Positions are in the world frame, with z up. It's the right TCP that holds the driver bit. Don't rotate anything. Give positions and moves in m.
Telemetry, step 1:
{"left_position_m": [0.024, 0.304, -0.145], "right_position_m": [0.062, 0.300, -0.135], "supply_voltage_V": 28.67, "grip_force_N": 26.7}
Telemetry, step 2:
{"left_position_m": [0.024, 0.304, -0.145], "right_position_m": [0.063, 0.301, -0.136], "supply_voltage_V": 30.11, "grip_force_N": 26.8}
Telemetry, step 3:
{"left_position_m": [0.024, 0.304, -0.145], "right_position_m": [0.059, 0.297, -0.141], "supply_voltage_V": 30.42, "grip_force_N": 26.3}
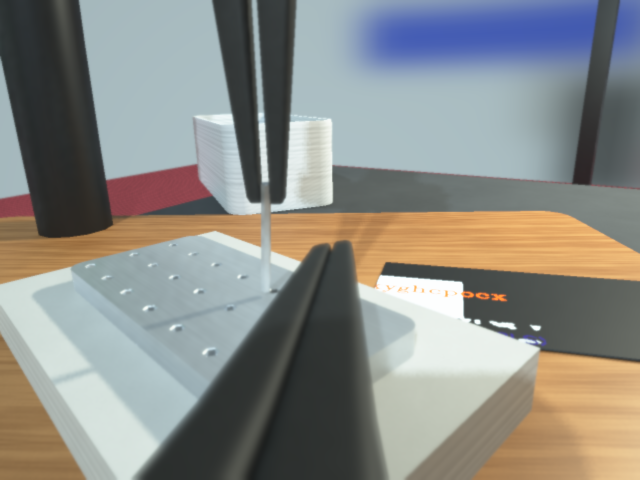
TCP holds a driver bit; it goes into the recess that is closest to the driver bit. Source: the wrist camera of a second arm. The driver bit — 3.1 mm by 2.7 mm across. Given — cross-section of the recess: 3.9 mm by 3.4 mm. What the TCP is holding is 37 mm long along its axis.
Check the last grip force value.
26.3 N
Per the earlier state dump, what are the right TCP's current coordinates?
[0.059, 0.297, -0.141]
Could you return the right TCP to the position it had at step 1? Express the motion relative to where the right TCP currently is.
[0.003, 0.003, 0.006]
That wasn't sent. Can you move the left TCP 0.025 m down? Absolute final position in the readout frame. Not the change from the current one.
[0.024, 0.304, -0.170]
